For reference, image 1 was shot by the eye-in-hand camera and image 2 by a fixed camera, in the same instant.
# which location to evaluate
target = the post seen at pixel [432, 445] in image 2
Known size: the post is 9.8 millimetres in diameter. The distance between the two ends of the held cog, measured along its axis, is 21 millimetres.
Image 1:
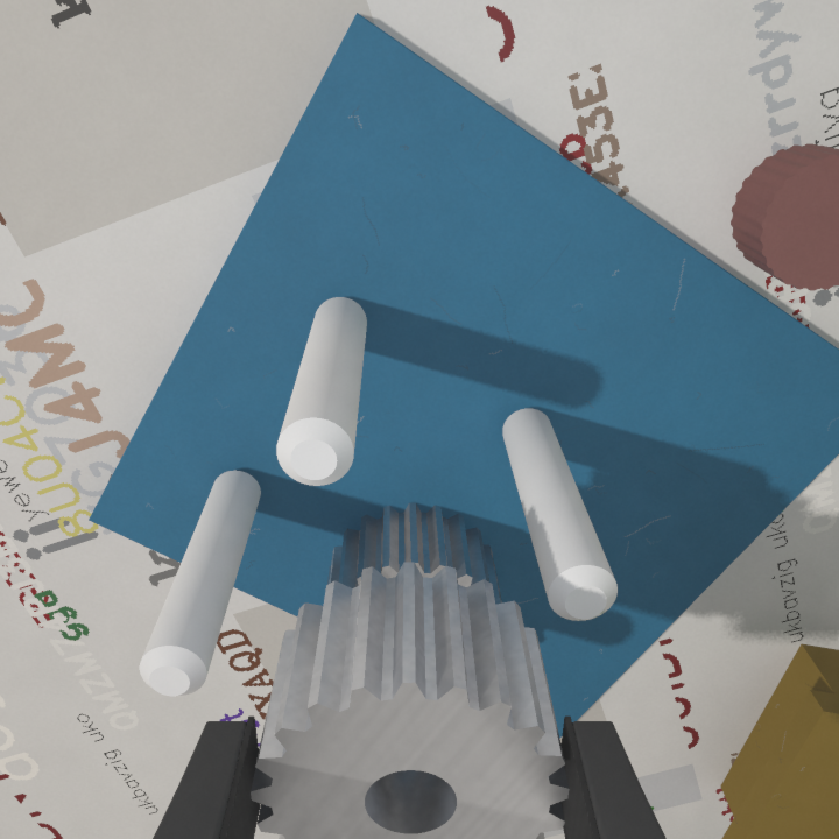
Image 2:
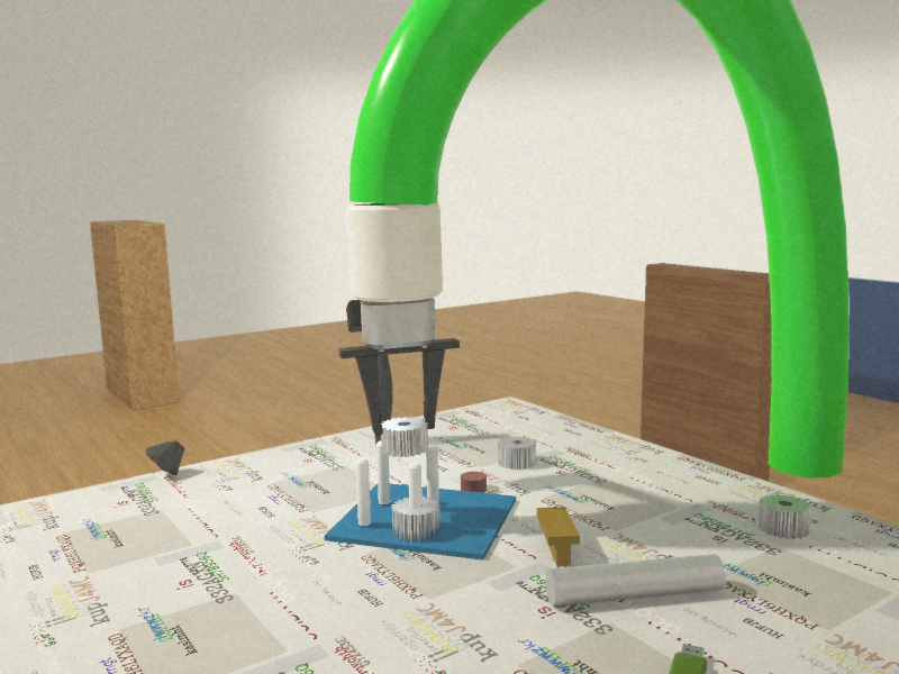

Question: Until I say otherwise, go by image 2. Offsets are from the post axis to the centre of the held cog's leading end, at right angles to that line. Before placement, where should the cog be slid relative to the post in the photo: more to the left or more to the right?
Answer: It should be slid more to the right.
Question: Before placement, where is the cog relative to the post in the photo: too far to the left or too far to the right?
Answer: It's too far to the left.
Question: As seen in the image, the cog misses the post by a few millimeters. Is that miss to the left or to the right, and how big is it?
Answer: To the left, 21.6 mm
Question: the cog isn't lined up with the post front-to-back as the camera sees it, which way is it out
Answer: forward, toward the camera
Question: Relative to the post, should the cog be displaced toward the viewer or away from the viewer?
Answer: Away from the viewer
